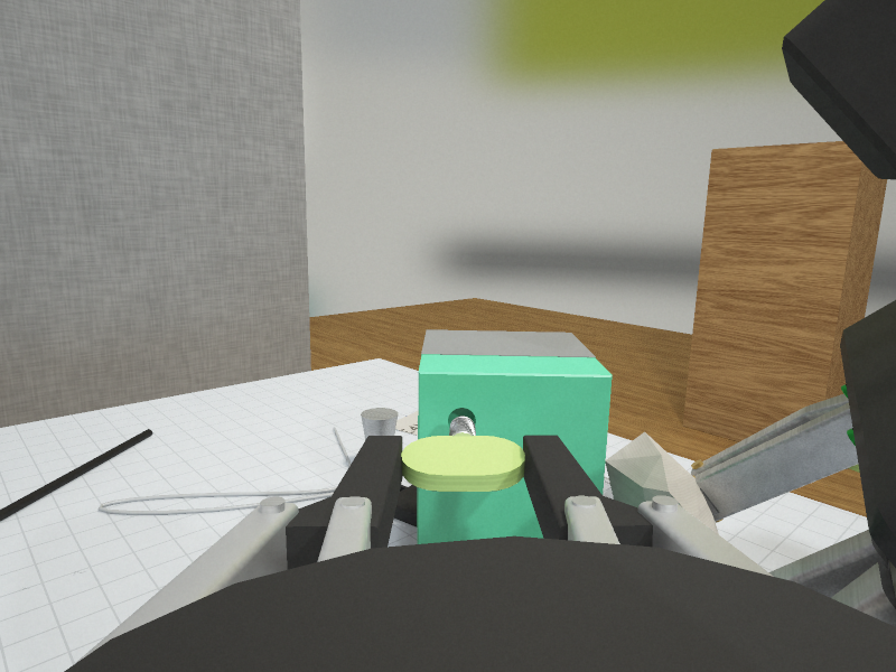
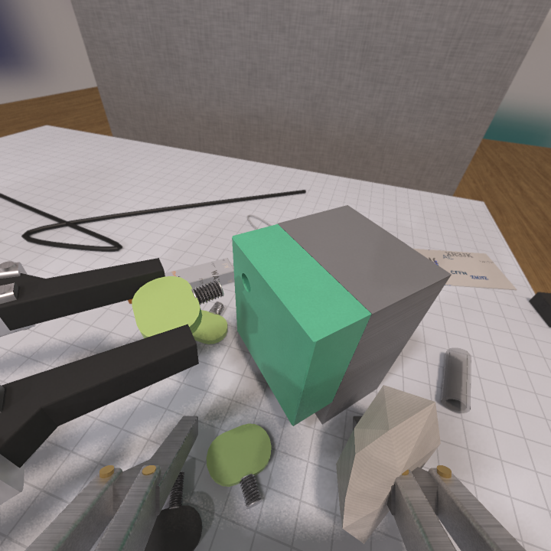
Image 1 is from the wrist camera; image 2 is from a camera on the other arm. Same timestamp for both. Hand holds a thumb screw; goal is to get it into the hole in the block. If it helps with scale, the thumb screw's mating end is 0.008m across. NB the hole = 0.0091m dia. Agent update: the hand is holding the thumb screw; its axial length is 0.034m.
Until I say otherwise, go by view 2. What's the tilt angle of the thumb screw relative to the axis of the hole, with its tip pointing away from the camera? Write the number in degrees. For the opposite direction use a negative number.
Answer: -3
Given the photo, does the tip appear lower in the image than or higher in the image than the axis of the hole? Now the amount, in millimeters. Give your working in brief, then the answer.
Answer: Tip at [220, 287], hole at [246, 283]
Gap along the axis ≈ 11.9 mm
Pushed straight in, it lands at [245, 279]
Its miss has a component of 3.7 px up in the image
Scale that way ≈ 2.25 px/mm
Offset = 3.7 / 2.25 = 1.6 mm
Answer: higher, 1.6 mm
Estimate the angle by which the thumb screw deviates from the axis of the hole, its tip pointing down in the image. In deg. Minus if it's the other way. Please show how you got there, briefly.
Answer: Tip at [220, 287]
30 mm back along its center line: [147, 315]
If it were straight, that would be at [146, 313]
The difference has a component of 2.9 px down in the image
At about 2.61 px/mm, that's 2.9 / 2.61 = 1.1 mm
Its tail end leans asin(1.1 / 30) = 2° that way, so its tip points up in the image
Answer: -2
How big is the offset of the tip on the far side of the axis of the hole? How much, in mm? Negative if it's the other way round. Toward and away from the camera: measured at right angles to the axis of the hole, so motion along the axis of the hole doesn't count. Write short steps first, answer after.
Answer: View 2: tip at [220, 287], hole at [246, 283]
View 1: tip at [462, 427], hole at [461, 421]
Let g be the gap along the axis, d the offset away from view 2's camera, and s the offset downward in view 2
s ≈ -1.7 mm
In view 2 it looks 10.9 mm out along the axis: 0.95 g + 0.31 d = 10.9
In view 1 it looks 0.1 mm across the axis (right is positive): -0.74 d + 0.67 s = 0.1
Solving: g = 12.0 mm, d = -1.7 mm
Answer: -1.7
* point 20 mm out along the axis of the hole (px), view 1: [463, 444]
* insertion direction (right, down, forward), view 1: [0.01, -0.21, 0.98]
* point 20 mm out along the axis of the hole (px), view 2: [202, 297]
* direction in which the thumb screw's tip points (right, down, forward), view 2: [0.87, -0.34, 0.36]
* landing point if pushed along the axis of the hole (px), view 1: [461, 414]
